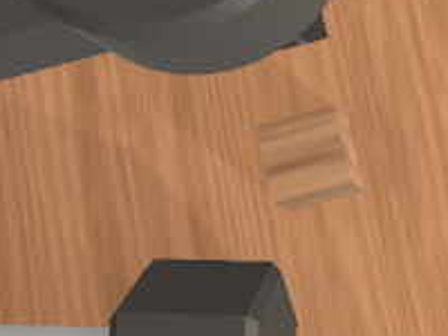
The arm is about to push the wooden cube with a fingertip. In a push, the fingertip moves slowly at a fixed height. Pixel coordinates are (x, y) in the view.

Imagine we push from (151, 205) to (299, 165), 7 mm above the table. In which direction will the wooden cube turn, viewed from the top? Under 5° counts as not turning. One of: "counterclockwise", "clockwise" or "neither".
neither
